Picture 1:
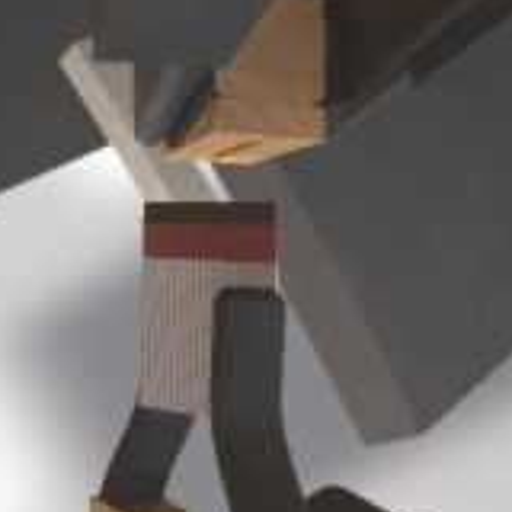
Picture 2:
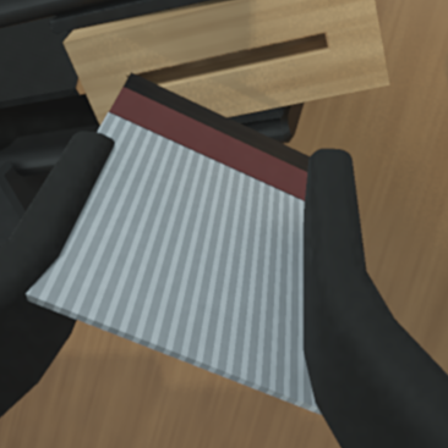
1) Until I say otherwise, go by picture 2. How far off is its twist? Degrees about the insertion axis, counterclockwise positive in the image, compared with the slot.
-42
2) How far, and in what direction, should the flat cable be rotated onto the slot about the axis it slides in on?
42 degrees counterclockwise
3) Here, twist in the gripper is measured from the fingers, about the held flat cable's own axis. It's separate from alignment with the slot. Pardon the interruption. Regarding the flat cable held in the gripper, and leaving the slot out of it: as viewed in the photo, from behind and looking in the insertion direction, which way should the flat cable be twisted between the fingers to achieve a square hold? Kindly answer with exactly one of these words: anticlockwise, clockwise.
anticlockwise
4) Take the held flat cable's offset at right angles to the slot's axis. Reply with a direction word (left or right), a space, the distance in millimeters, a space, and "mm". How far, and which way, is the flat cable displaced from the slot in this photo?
right 2 mm
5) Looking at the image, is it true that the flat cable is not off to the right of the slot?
No
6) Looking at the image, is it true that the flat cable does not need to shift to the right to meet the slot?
Yes
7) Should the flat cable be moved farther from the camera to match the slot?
No
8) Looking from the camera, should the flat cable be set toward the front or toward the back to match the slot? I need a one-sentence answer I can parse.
It should be set toward the front.
